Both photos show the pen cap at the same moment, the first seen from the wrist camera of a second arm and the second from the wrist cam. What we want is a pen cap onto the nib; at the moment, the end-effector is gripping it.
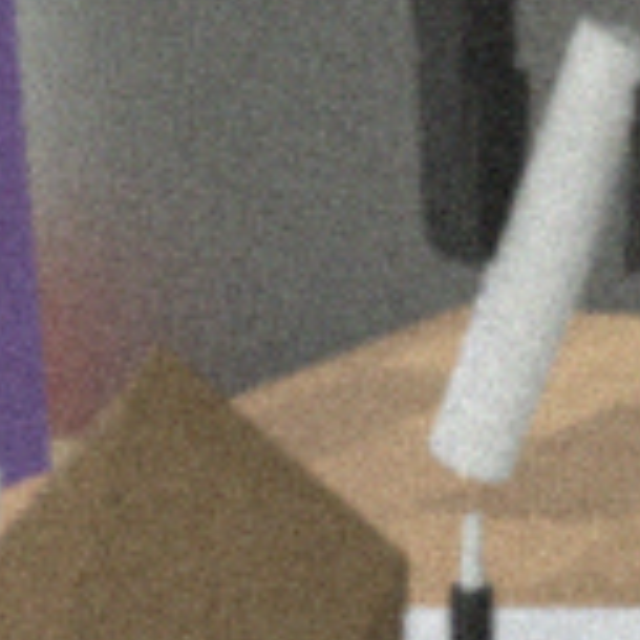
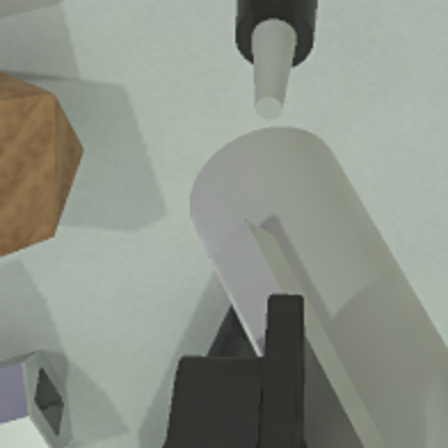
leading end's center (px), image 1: (468, 462)
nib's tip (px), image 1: (473, 515)
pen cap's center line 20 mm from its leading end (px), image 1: (528, 300)
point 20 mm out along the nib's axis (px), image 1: (475, 344)
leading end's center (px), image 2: (263, 189)
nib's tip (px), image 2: (268, 108)
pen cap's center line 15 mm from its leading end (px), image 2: (337, 326)
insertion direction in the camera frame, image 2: [0.00, -0.66, 0.75]
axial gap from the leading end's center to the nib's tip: 6.7 mm
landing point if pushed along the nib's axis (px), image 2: (268, 131)
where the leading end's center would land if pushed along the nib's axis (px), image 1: (468, 518)
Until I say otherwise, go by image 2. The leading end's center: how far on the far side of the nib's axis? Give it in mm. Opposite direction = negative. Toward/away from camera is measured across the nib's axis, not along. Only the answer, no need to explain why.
1.9
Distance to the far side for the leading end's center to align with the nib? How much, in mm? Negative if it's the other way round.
-1.9
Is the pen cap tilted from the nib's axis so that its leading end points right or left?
left
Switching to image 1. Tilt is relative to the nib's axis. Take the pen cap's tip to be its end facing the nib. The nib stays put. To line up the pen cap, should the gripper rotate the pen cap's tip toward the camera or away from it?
Rotate the tip 7° toward the camera.
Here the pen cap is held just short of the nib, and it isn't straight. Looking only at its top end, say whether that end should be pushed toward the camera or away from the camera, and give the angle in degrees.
Away from the camera, 7°
